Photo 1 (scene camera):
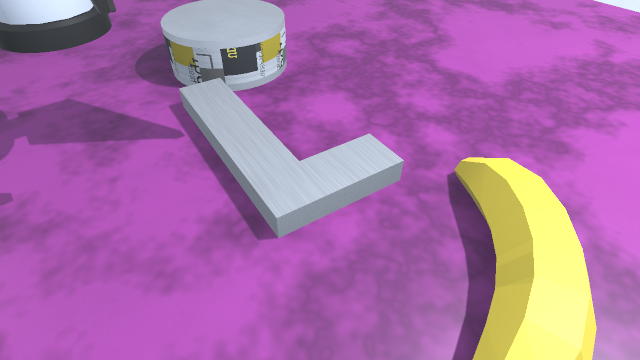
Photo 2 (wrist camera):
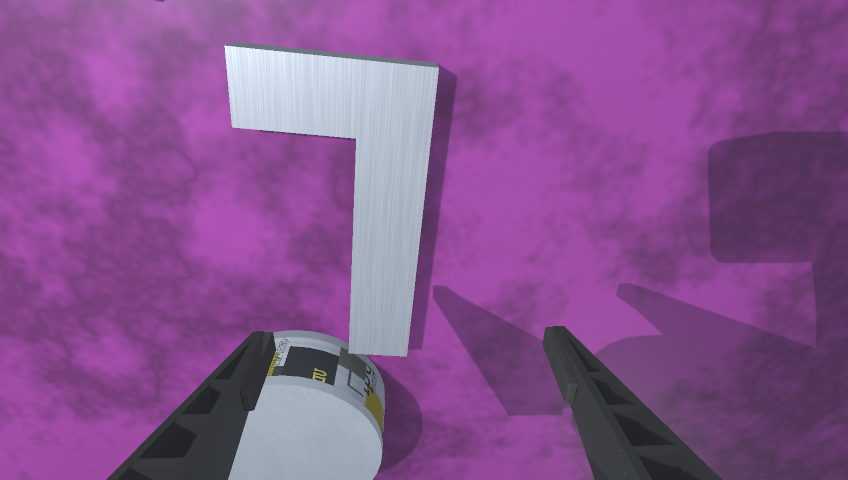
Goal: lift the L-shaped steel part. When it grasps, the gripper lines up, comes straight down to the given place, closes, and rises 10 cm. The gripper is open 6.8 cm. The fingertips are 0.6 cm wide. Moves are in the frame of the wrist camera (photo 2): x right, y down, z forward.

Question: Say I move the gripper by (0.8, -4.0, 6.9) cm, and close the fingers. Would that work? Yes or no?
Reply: Yes

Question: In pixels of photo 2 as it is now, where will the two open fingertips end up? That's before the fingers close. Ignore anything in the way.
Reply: (350, 202) and (519, 200)

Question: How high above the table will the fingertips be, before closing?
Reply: 0.7 cm

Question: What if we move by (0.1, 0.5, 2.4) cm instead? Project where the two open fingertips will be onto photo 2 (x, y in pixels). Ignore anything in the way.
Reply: (303, 340) and (525, 336)

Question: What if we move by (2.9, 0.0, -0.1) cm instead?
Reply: (388, 341) and (657, 336)

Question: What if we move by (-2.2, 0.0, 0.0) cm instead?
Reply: (188, 341) and (457, 337)
